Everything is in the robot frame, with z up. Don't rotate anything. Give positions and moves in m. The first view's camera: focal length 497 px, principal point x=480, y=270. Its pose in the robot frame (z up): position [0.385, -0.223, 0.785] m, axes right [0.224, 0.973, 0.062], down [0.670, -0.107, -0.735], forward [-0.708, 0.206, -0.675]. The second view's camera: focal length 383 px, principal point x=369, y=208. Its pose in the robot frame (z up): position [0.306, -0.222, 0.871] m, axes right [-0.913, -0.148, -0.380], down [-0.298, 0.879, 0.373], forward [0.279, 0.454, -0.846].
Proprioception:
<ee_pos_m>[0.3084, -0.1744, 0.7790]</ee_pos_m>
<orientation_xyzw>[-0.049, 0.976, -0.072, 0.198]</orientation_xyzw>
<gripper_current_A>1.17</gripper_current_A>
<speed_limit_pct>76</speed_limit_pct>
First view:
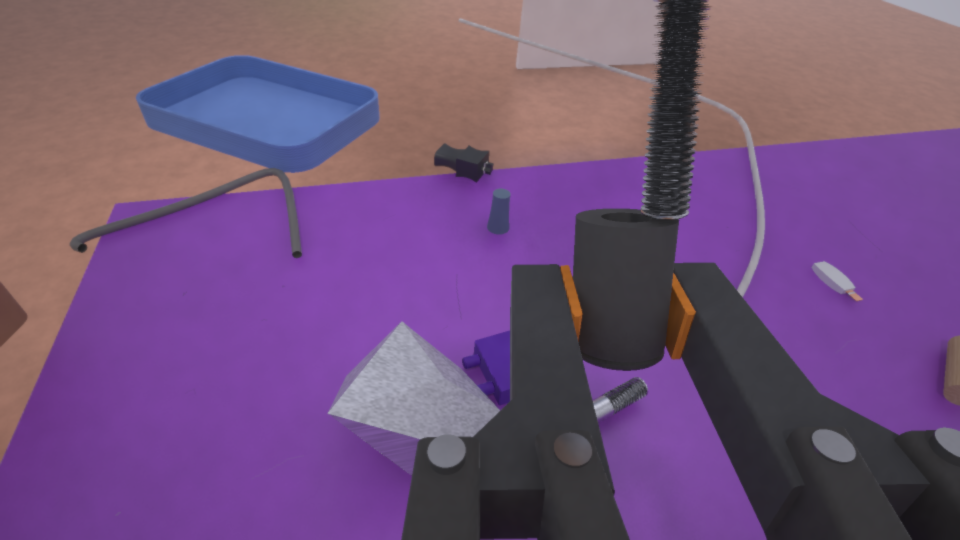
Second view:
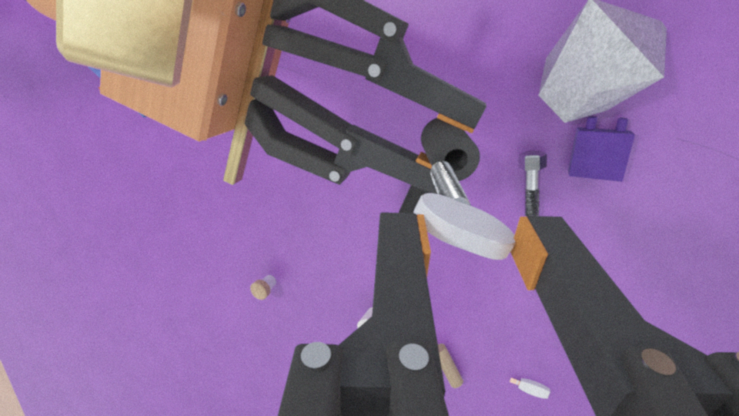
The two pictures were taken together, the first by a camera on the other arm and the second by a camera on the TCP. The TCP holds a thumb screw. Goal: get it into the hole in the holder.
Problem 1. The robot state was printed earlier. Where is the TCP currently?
[0.3084, -0.1744, 0.7790]
